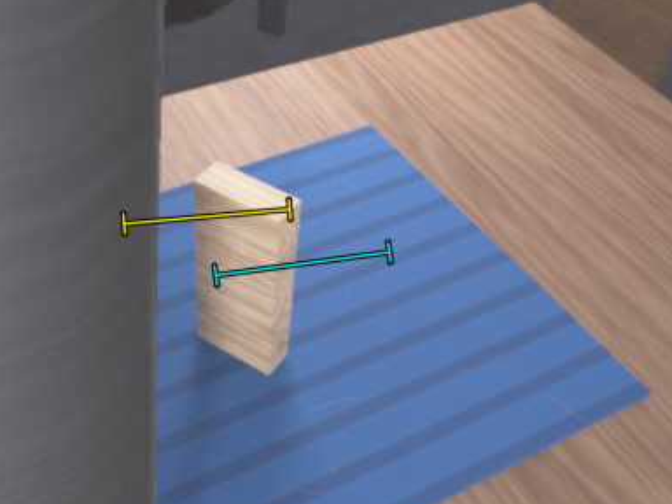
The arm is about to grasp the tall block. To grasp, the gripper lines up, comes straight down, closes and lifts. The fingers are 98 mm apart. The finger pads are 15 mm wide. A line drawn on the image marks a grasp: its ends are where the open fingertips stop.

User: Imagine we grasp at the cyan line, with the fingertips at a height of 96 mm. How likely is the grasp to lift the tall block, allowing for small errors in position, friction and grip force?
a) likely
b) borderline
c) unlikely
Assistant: c
